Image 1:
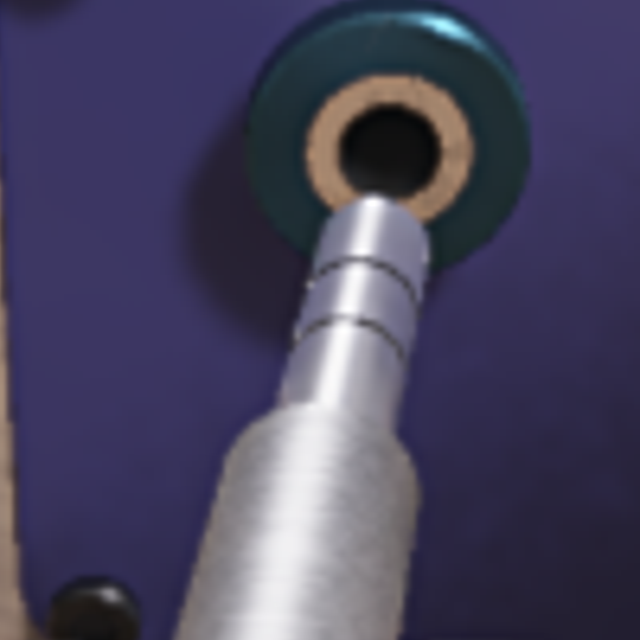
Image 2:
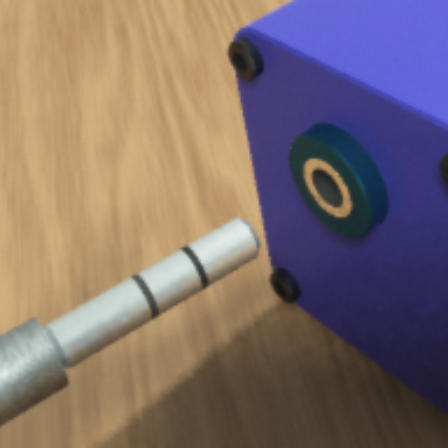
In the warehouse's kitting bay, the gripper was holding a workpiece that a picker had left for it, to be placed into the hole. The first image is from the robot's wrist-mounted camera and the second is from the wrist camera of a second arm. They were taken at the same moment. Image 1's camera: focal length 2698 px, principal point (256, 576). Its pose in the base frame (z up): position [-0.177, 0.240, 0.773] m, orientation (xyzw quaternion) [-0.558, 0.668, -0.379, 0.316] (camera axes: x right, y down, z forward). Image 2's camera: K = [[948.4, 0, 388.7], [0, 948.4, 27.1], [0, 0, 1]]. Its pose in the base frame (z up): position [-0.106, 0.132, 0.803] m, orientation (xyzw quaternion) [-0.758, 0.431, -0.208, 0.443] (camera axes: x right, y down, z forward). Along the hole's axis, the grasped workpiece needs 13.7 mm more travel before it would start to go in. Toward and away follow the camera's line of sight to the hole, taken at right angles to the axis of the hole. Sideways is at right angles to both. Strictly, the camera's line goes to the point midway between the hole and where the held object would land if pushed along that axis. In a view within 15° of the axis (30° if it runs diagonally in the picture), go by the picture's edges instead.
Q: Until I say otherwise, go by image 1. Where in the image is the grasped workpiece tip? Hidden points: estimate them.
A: (375, 243)

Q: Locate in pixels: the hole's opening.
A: (389, 153)

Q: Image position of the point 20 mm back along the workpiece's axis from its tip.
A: (340, 399)

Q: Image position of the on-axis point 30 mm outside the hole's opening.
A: (412, 366)

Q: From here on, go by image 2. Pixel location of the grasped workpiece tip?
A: (251, 234)

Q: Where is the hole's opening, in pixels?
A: (327, 188)

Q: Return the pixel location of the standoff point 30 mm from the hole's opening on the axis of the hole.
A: (162, 306)

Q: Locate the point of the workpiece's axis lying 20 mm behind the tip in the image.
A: (123, 309)

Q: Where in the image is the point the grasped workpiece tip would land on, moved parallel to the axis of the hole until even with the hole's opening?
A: (321, 184)

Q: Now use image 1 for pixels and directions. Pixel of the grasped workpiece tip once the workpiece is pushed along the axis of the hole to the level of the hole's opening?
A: (367, 154)

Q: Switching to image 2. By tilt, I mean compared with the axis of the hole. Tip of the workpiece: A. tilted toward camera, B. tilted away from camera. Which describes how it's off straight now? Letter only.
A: A

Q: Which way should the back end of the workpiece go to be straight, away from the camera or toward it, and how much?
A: Toward the camera, 5 degrees.

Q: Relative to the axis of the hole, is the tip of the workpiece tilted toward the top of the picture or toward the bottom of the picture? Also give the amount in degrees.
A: 5 degrees down

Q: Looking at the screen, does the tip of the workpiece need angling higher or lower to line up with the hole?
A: Higher

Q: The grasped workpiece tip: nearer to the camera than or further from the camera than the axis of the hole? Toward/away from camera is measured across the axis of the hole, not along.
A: further
